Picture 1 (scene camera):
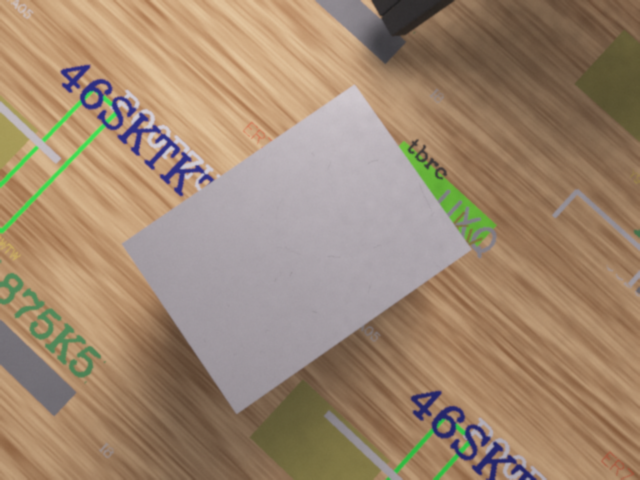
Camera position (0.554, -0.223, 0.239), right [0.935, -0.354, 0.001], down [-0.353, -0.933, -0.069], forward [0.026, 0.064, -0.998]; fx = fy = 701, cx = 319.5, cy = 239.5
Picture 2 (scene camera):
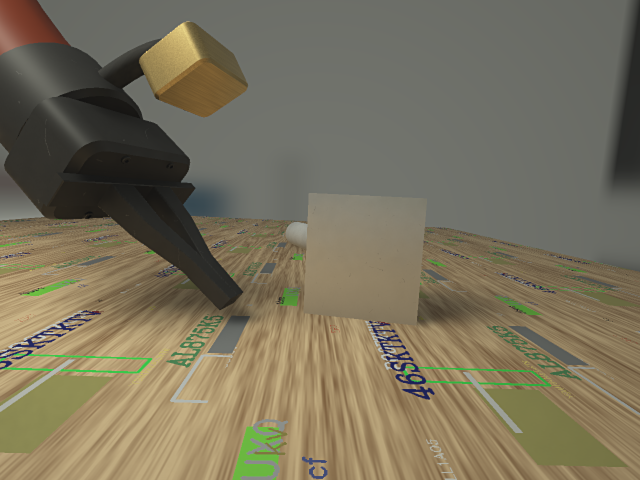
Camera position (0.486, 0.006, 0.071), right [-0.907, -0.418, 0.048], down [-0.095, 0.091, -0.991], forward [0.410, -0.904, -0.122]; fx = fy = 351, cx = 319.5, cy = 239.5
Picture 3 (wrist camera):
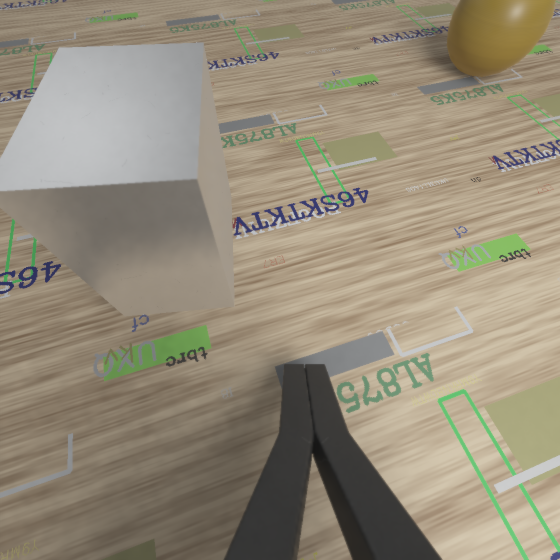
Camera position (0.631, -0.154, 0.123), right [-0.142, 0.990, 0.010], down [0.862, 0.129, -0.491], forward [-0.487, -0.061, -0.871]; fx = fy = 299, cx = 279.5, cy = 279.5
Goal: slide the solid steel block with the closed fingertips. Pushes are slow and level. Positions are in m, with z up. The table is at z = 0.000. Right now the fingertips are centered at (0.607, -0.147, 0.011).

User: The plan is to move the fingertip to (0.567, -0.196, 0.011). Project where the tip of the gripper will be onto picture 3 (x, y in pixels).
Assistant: (202, 266)

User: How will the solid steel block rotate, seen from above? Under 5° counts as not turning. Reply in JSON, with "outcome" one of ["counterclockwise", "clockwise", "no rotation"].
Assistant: {"outcome": "no rotation"}
